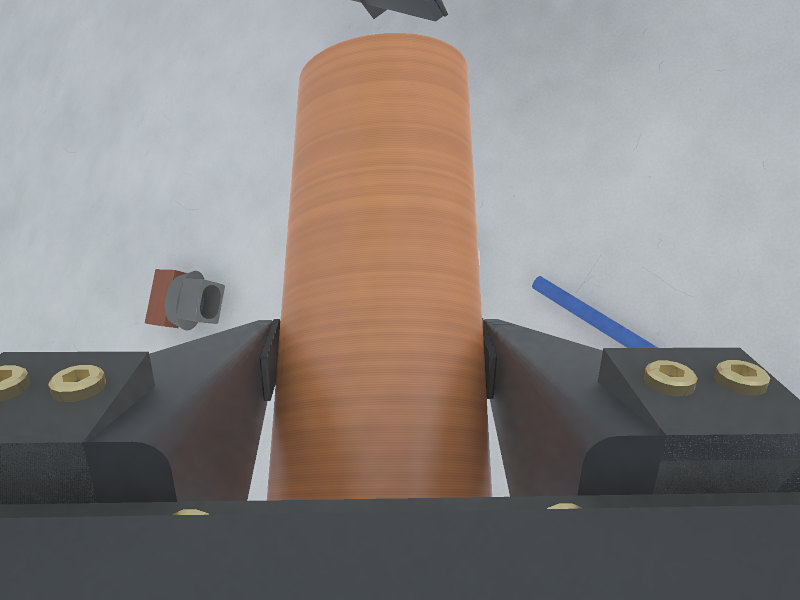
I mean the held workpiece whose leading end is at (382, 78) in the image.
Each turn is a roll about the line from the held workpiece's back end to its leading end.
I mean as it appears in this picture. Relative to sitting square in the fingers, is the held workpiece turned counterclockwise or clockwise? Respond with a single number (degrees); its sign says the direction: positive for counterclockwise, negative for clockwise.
14
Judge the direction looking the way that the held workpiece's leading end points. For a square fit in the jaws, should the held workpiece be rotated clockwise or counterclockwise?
clockwise
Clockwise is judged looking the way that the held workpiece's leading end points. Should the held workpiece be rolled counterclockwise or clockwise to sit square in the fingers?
clockwise
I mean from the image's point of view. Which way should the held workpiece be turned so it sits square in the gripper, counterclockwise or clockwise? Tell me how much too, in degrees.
14 deg clockwise
